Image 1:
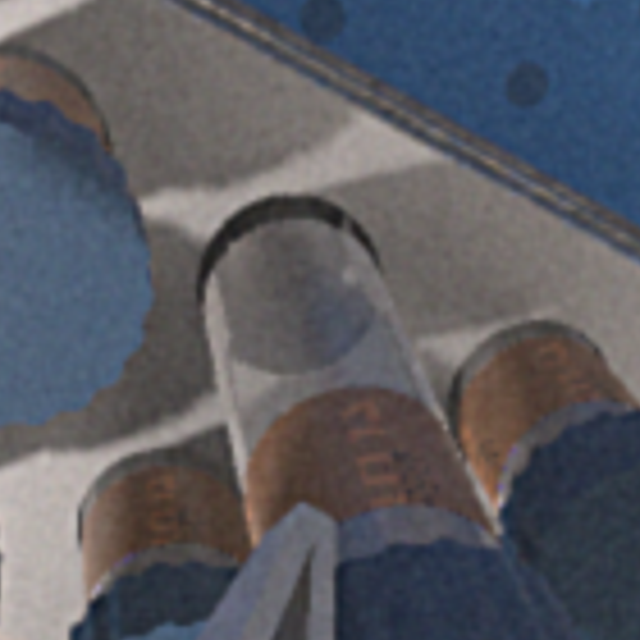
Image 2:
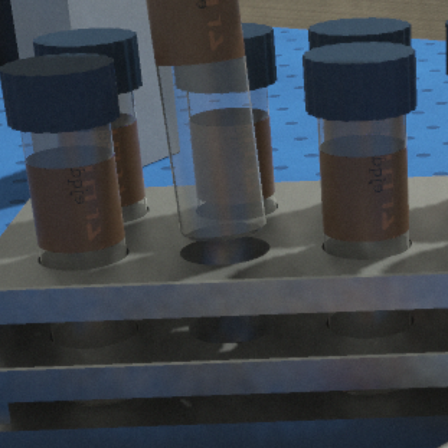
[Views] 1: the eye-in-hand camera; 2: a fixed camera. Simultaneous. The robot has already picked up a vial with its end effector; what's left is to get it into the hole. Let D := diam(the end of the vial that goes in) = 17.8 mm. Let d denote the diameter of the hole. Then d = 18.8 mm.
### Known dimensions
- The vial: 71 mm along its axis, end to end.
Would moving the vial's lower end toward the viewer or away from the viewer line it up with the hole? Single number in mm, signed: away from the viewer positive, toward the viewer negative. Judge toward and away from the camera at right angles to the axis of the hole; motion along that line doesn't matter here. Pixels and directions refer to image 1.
-0.2
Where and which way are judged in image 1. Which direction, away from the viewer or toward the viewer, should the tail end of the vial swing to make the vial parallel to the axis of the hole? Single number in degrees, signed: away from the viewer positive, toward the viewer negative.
-6
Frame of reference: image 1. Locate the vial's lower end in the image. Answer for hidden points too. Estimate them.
[293, 302]
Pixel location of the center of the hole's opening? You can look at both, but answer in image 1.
[290, 287]
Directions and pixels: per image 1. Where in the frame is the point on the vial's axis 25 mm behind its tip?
[333, 425]
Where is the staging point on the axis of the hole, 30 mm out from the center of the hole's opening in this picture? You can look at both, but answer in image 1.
[337, 399]
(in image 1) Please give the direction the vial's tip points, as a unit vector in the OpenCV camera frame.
[-0.19, -0.61, 0.77]
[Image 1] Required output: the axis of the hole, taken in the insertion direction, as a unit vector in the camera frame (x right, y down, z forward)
[-0.19, -0.52, 0.83]
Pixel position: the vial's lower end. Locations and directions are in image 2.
[223, 231]
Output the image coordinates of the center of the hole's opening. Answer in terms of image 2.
[225, 250]
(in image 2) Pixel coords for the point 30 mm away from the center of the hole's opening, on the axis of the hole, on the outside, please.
[212, 106]
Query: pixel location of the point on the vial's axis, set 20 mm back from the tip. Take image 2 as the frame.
[210, 135]
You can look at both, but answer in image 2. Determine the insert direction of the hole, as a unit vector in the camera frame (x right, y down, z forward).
[0.04, 0.89, 0.45]
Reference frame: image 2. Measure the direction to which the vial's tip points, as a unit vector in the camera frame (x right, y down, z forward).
[0.09, 0.93, 0.36]
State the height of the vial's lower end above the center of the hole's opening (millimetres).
3.8 mm
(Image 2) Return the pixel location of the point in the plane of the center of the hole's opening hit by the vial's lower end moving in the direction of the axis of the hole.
[225, 249]
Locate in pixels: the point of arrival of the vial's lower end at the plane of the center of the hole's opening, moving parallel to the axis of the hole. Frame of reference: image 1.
[288, 290]
